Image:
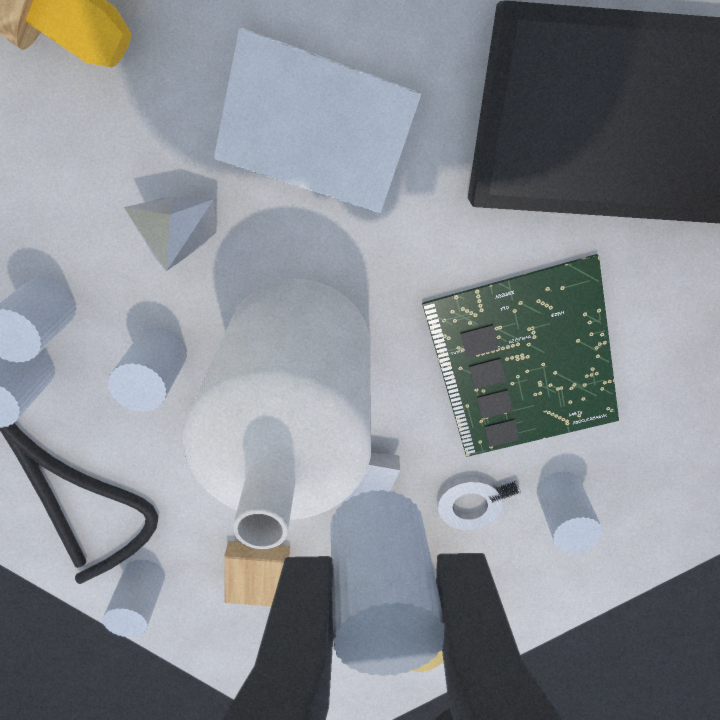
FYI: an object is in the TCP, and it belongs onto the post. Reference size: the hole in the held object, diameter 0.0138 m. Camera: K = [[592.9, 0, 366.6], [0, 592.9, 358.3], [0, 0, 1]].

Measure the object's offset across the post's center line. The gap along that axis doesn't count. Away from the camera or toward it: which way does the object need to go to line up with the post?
away
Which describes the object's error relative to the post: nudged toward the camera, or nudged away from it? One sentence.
It's nudged toward the camera.
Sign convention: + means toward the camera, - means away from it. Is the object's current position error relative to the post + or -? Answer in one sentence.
The error is +.
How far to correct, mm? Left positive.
24.7 mm
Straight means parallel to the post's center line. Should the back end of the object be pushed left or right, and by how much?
Left, 4°
